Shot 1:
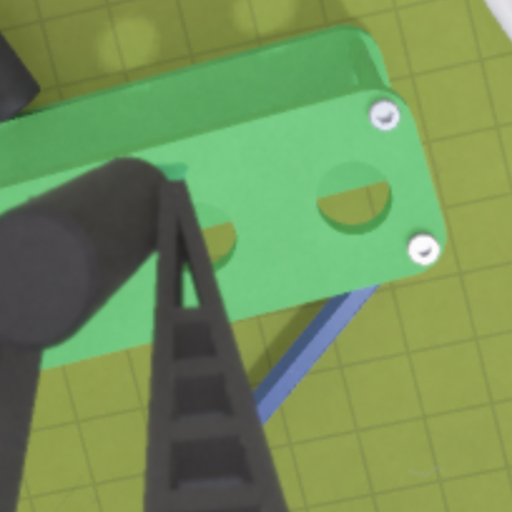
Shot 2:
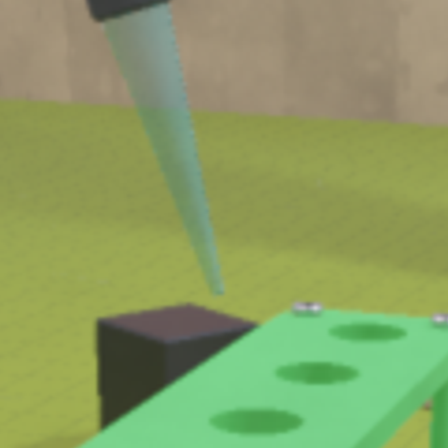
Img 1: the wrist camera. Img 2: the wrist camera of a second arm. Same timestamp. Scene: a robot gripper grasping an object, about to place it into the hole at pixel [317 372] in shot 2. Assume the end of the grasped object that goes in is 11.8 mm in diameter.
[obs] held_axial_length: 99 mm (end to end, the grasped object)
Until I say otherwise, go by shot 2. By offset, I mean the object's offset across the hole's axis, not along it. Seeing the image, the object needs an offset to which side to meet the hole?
The right
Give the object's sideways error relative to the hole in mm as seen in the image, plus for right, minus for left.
-17.7 mm
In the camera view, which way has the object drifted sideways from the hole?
To the left
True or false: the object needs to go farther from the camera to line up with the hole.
False
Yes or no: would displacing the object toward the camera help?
Yes
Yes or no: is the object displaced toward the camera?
No
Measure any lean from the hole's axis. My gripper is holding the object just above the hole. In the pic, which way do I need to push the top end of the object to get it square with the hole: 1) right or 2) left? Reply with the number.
1
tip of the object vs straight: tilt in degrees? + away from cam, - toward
-3°
